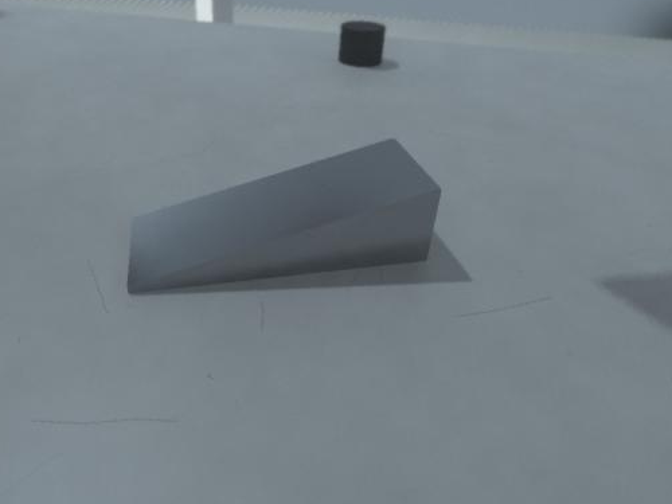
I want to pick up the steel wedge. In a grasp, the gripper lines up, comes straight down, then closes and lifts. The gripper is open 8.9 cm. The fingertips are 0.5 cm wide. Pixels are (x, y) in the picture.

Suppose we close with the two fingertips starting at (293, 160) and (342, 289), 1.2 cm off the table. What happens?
It's held firmly, and lifts cleanly.
